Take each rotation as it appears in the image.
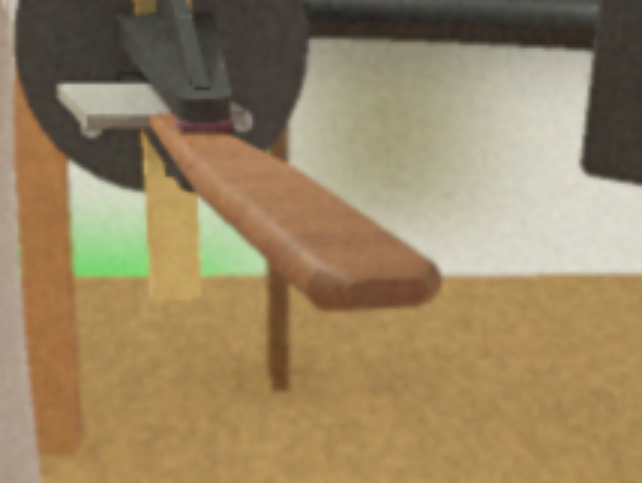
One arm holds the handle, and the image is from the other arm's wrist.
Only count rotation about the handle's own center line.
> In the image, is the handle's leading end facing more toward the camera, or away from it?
Toward
